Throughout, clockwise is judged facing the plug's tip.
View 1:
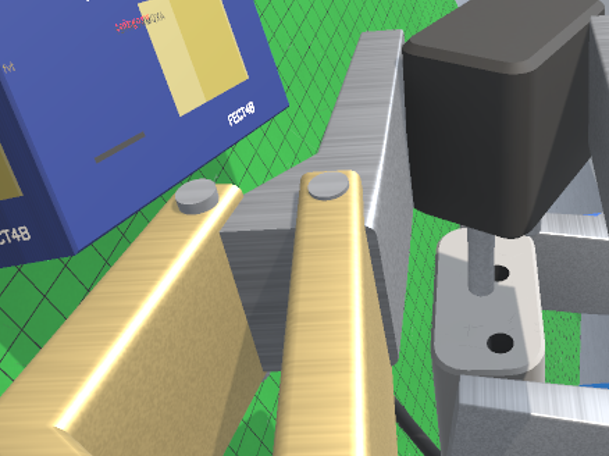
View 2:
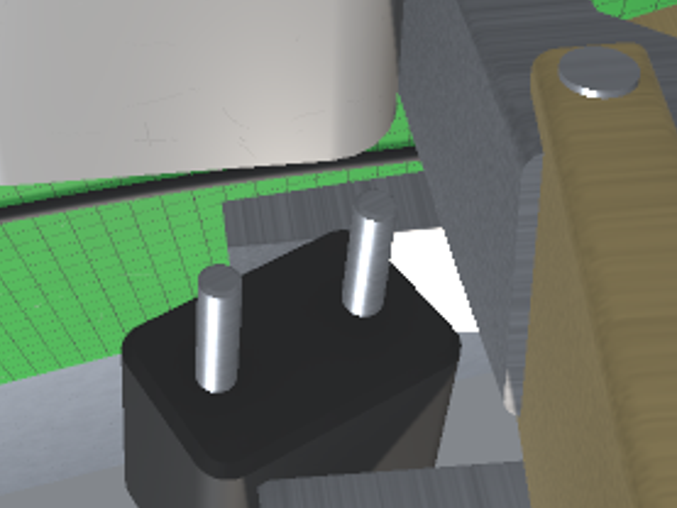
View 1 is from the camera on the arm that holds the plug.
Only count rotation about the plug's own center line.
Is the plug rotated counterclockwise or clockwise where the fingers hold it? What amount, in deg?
counterclockwise, 28°
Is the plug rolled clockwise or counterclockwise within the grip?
counterclockwise
